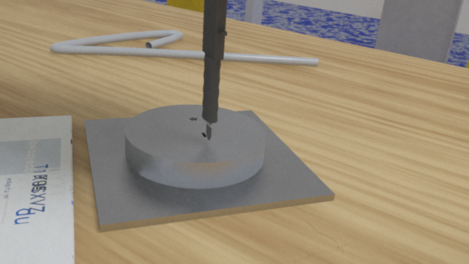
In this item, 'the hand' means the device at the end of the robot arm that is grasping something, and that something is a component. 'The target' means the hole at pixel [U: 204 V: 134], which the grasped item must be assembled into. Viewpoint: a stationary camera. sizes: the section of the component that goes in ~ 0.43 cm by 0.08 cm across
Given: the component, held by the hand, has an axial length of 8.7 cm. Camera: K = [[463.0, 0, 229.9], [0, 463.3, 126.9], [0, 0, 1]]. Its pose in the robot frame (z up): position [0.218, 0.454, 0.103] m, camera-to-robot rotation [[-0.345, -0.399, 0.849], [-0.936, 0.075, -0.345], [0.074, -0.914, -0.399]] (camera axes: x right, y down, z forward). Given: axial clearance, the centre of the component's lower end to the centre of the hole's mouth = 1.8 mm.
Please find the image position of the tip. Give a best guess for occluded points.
(208, 139)
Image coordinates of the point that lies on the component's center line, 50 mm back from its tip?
(214, 26)
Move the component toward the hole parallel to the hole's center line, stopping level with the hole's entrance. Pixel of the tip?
(208, 143)
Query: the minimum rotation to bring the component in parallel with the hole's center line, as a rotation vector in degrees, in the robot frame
[2, 5, 0]
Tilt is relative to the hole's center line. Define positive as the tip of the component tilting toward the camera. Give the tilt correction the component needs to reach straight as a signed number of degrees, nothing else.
5
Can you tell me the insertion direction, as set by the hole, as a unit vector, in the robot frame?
[0.00, 0.00, -1.00]
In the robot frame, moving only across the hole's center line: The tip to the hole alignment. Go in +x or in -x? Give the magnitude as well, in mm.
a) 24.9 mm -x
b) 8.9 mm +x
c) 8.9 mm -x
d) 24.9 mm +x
b
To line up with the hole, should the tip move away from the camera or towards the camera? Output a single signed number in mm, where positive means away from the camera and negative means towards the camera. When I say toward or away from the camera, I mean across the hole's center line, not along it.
+8.7
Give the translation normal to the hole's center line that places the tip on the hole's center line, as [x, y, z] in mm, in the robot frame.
[8.9, -0.8, 0.0]
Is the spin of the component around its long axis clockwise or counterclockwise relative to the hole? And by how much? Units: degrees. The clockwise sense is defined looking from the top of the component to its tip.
Hard to tell from this view: somewhere between 17° clockwise and 31° counterclockwise. A closer look or another angle would help.
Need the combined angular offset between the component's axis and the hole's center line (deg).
5°
